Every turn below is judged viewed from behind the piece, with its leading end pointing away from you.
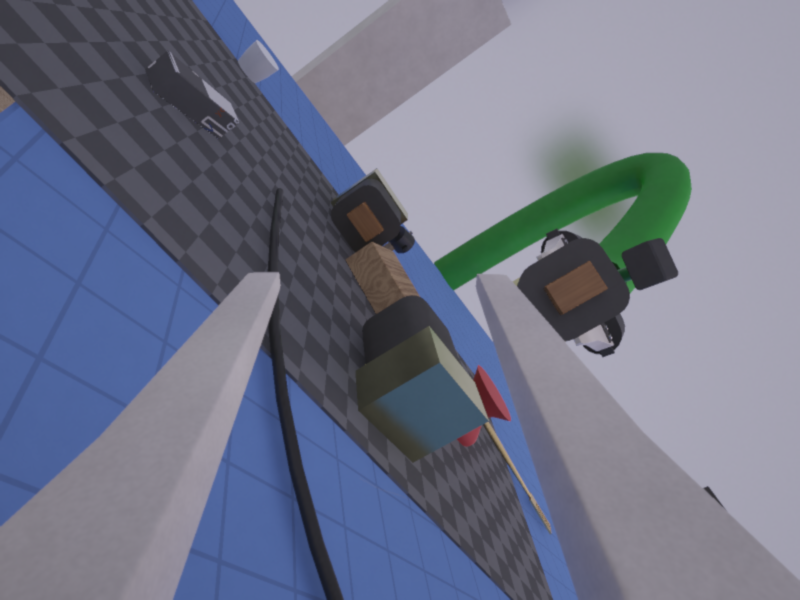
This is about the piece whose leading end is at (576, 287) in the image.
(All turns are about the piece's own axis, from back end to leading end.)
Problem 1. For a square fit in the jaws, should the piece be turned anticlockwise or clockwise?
Anticlockwise
